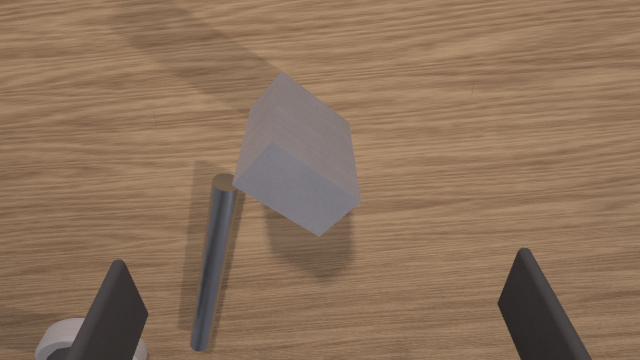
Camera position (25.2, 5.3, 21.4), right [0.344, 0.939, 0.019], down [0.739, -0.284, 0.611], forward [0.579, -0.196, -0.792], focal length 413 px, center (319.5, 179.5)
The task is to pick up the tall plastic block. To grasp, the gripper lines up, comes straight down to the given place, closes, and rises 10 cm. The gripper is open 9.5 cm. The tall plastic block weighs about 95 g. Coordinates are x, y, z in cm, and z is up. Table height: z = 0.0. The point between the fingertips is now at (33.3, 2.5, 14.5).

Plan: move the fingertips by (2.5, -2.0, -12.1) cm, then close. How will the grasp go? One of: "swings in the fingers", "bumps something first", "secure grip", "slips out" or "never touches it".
secure grip

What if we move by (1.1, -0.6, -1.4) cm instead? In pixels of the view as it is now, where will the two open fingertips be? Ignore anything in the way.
(160, 275) and (471, 265)

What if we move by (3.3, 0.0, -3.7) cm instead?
(223, 258) and (476, 251)

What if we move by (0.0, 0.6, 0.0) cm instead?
(159, 281) and (530, 270)

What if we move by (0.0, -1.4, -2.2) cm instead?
(123, 239) and (431, 230)
